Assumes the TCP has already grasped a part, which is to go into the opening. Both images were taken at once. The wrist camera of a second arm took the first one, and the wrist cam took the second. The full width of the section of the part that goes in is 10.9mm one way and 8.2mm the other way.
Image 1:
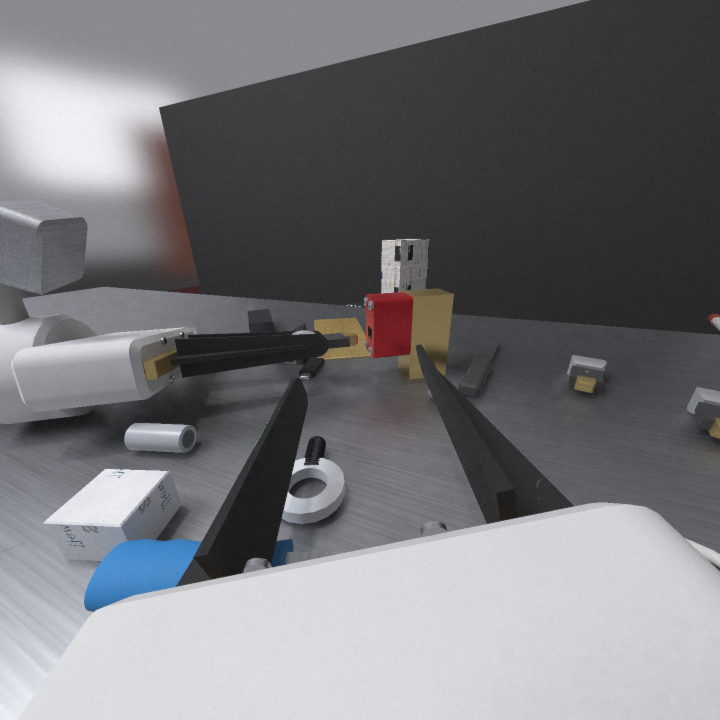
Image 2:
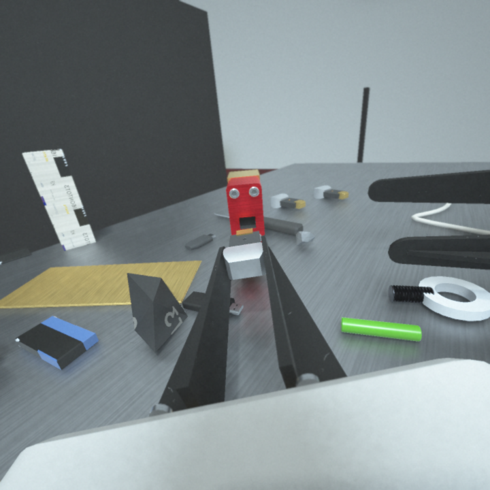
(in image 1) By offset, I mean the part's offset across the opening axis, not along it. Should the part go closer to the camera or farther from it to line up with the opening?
Closer
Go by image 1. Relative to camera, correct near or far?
Near
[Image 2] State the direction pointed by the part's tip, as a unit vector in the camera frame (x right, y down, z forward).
[-0.01, -0.42, 0.91]
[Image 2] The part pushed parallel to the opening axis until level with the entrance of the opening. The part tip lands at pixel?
[245, 228]
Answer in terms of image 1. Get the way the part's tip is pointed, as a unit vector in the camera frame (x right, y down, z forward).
[0.97, -0.11, 0.20]
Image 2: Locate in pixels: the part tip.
[245, 233]
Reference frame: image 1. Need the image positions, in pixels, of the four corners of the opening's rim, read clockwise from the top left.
[367, 325], [371, 329], [371, 341], [368, 336]
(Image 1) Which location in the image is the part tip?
[356, 338]
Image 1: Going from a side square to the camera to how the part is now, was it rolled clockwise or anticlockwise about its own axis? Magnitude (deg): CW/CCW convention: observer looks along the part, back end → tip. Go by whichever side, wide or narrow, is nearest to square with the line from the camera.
Hard to tell from this view: somewhere between 22.0° clockwise and 11.0° anticlockwise. A closer look or another angle would help.
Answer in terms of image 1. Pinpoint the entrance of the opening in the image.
[369, 333]
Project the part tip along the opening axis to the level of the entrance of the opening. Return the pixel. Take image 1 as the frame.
[369, 337]
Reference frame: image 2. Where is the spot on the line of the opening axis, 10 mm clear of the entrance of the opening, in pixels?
[247, 227]
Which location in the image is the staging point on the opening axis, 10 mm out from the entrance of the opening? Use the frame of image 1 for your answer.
[357, 334]
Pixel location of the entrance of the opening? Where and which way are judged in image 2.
[247, 222]
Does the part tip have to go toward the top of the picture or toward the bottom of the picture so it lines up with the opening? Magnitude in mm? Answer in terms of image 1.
up, 3 mm
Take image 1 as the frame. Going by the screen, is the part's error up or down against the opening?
The error is down on the screen.
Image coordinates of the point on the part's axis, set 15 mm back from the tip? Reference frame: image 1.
[337, 340]
